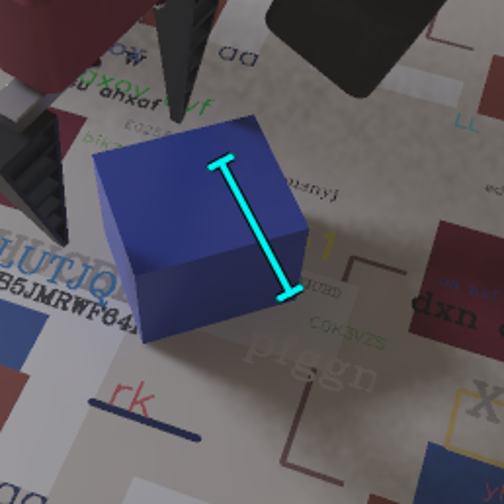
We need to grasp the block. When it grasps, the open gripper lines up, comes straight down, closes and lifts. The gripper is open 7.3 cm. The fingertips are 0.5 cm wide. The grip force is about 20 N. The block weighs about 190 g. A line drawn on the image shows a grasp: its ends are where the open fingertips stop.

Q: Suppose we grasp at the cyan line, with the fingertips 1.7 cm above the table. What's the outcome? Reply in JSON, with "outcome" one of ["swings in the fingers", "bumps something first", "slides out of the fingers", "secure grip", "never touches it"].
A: {"outcome": "secure grip"}
